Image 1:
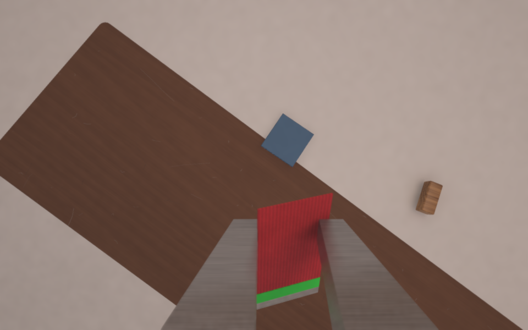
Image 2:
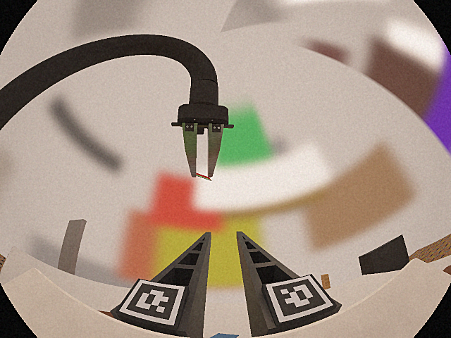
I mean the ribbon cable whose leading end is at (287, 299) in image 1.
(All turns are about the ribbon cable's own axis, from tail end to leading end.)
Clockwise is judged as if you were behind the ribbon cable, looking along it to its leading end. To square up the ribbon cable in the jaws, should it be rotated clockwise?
yes
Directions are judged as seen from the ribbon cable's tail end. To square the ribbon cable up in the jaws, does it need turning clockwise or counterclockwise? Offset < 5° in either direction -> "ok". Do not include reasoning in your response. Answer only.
clockwise
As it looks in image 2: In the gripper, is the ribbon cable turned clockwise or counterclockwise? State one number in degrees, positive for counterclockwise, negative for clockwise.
-19
